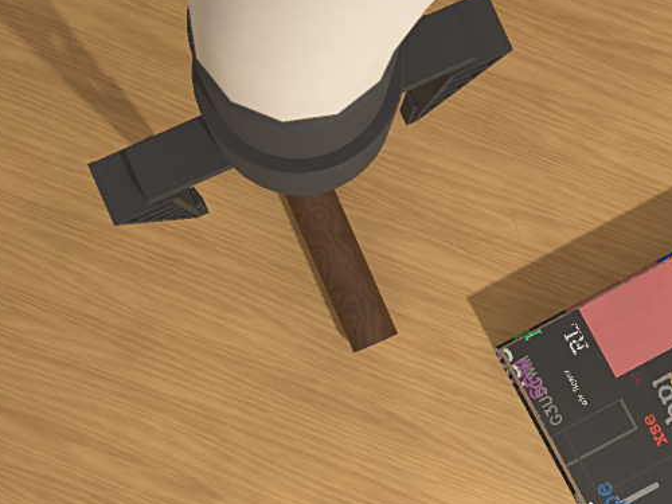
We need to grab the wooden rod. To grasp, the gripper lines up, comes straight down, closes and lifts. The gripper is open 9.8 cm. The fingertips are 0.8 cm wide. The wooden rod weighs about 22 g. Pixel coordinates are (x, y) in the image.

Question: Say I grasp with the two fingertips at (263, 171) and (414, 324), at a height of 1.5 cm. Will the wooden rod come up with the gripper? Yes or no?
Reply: No
